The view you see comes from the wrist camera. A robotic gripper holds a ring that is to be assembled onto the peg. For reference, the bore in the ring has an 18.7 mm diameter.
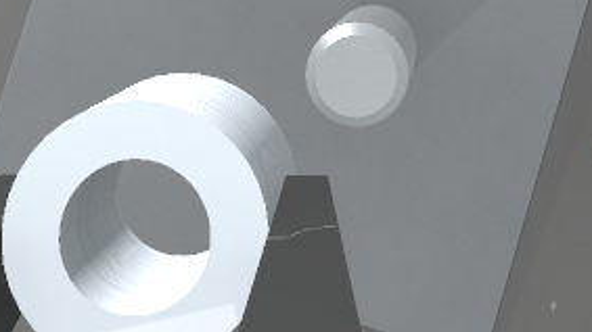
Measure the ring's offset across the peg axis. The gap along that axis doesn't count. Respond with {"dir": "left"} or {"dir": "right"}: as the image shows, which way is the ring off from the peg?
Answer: {"dir": "left"}
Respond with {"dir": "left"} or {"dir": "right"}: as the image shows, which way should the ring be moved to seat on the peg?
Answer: {"dir": "right"}
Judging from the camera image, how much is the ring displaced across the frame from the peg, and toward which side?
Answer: 21.6 mm toward the left
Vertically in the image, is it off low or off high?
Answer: Low
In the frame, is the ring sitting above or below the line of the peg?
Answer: Below
